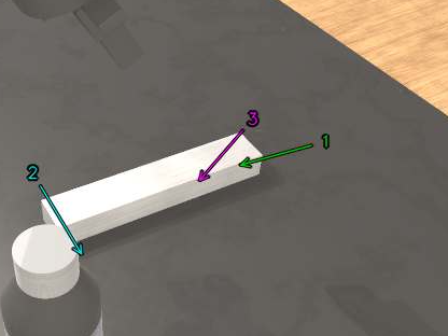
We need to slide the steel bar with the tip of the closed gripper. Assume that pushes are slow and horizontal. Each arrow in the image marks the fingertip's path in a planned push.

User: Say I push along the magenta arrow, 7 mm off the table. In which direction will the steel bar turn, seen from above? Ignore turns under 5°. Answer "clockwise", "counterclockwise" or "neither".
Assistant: clockwise
